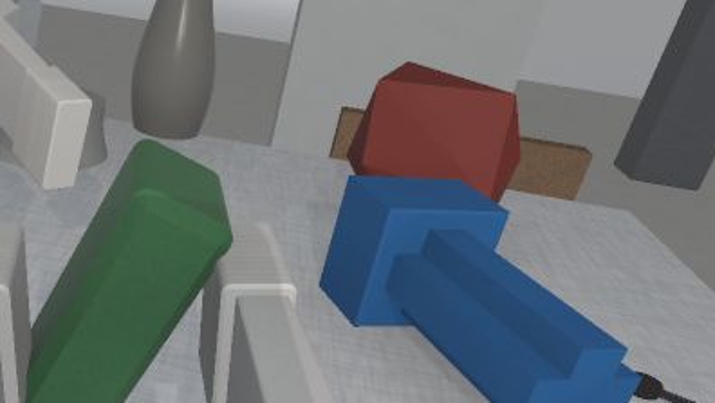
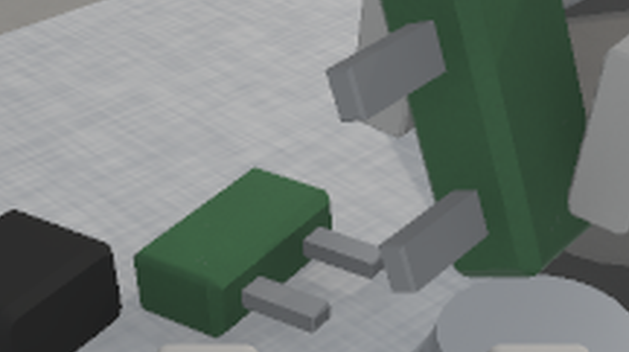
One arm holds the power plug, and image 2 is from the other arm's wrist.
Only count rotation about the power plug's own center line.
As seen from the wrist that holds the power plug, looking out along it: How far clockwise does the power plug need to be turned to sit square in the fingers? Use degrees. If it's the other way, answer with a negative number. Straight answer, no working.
-28
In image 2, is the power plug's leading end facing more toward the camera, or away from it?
Toward
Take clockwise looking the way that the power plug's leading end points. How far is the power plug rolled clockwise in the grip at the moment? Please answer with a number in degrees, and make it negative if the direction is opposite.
28
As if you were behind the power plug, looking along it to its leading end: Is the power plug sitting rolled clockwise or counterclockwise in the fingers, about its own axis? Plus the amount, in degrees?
Clockwise, 28°
